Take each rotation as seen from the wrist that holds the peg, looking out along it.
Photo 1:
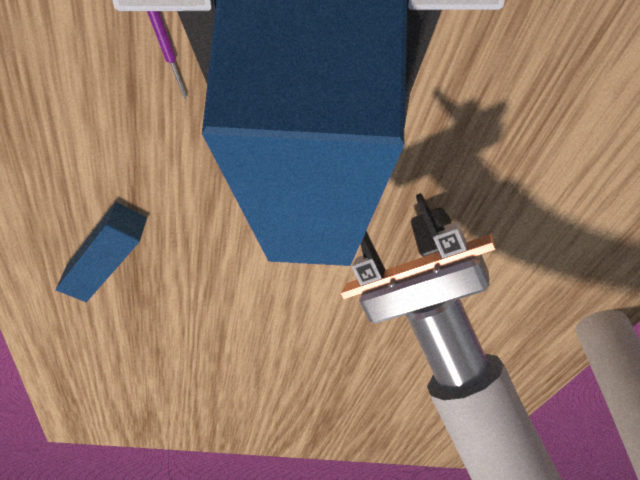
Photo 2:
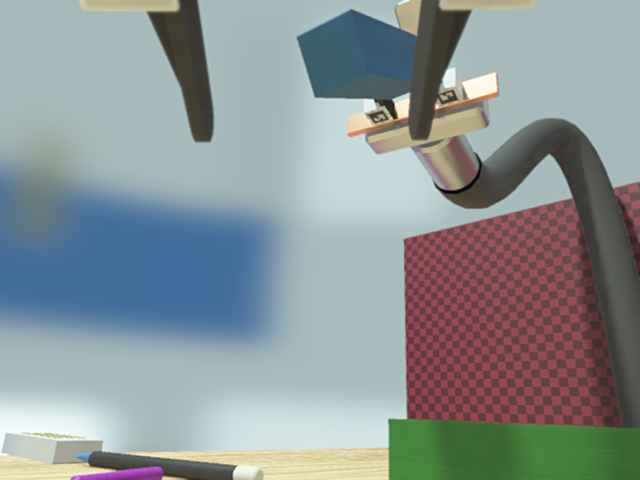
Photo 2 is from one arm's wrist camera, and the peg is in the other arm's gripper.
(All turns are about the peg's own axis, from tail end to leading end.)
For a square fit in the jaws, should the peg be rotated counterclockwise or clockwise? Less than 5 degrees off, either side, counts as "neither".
neither
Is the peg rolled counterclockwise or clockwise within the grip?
clockwise
